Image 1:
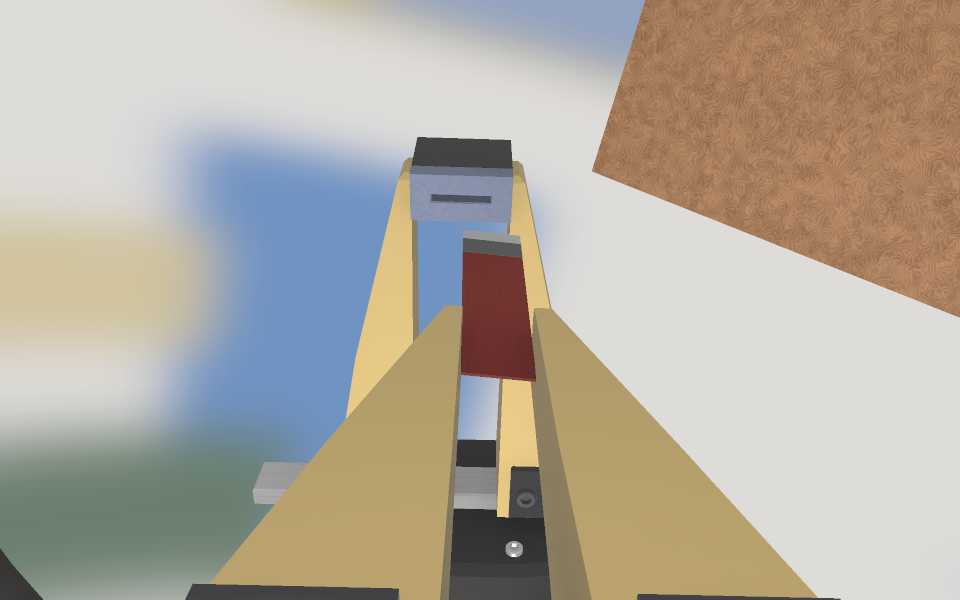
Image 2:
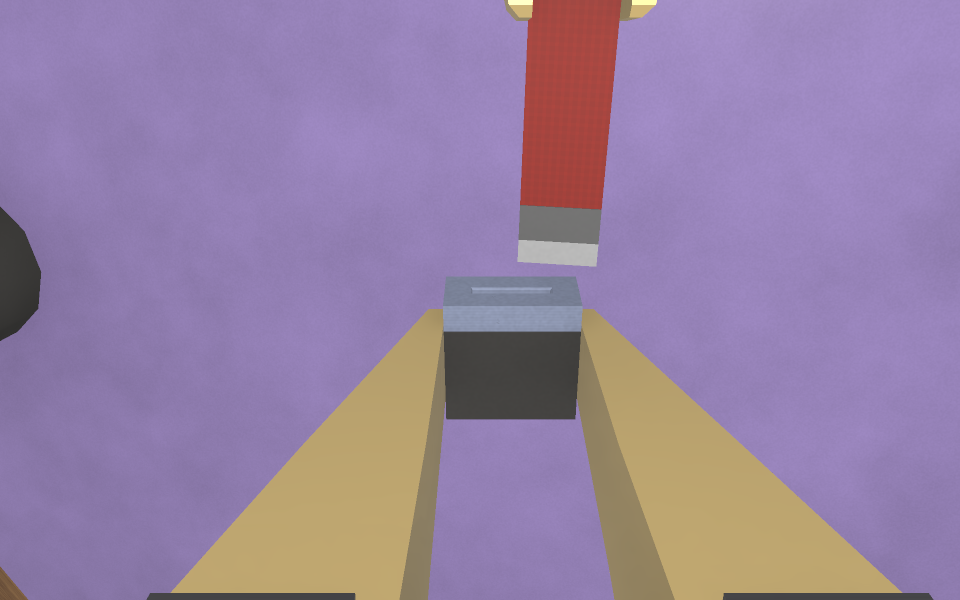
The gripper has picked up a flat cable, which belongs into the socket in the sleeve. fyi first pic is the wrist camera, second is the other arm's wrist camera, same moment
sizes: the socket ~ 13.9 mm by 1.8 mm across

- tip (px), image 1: (491, 234)
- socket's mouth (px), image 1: (461, 199)
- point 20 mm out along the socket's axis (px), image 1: (458, 239)
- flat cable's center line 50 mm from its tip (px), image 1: (498, 366)
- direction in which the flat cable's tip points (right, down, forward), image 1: [-0.02, -0.54, 0.84]
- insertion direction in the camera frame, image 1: [0.00, -0.54, 0.84]
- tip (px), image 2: (556, 263)
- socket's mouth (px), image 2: (511, 290)
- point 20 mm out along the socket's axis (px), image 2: (513, 182)
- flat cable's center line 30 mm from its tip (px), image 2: (569, 79)
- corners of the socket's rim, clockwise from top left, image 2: (472, 288), (550, 288), (551, 292), (472, 292)
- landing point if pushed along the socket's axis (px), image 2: (555, 303)
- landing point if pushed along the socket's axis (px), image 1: (491, 219)
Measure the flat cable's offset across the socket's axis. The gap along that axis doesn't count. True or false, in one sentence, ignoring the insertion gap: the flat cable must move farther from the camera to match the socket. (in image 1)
False, it must not move farther from the camera.
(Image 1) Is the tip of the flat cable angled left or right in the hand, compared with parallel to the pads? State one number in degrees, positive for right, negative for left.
-1
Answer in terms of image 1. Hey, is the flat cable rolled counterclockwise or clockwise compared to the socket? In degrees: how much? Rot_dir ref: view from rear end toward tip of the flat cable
clockwise, 6 degrees
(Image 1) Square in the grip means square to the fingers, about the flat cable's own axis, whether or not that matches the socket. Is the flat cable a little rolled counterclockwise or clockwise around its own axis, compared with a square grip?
clockwise
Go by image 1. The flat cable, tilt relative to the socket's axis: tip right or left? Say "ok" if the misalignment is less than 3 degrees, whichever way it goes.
ok
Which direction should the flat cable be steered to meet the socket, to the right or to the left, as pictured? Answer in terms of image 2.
It should be steered to the left.
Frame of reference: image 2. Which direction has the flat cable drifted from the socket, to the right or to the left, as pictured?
It has drifted to the right.
